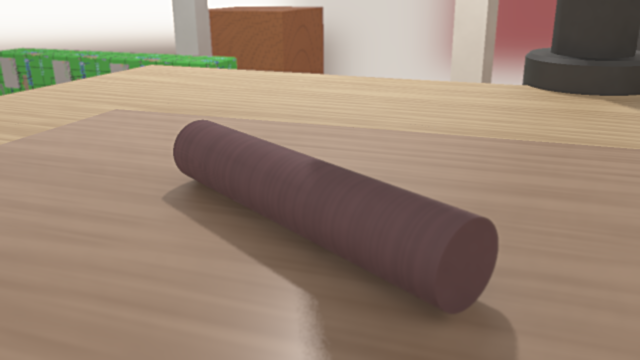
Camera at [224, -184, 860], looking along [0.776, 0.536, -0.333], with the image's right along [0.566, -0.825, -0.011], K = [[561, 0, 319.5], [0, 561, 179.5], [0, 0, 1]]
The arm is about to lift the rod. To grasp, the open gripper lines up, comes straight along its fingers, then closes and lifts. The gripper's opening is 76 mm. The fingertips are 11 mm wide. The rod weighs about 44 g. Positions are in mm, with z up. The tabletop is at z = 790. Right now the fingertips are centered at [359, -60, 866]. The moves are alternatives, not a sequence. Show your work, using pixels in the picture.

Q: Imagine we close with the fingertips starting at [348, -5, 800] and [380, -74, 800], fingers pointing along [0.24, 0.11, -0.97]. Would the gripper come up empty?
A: Open fingertips: [117, 153] and [314, 161]
Their height above the table: 10 mm
Way in: clear.
The fingers overlap it by 15 mm from their tips.
They meet a corner or a slope.
That's too steep for friction to hold.
Answer: Yes

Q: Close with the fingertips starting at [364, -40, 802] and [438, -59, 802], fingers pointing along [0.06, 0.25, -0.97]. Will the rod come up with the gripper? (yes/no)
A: Open fingertips: [214, 150] and [359, 117]
Their height above the table: 12 mm
Way in: a finger hits the rod at [221, 130].
Answer: no

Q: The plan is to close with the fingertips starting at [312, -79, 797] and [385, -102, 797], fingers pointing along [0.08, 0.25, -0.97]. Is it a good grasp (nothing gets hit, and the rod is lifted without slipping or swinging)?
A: Open fingertips: [182, 241] and [390, 179]
Their height above the table: 7 mm
Way in: clear.
The fingers overlap it by 18 mm from their tips.
Width at the pads: 22 mm
Once gripped, the pads press on it head-on.
Weight: about 44 g
Center of mass: [299, 192]
The pads can hold that.
Answer: Yes.

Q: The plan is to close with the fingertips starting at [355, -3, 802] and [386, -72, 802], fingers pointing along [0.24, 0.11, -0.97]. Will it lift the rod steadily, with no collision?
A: Open fingertips: [128, 142] and [320, 150]
Their height above the table: 12 mm
Way in: clear.
The fingers overlap it by 12 mm from their tips.
They meet a corner or a slope.
That's too steep for friction to hold.
Answer: No.
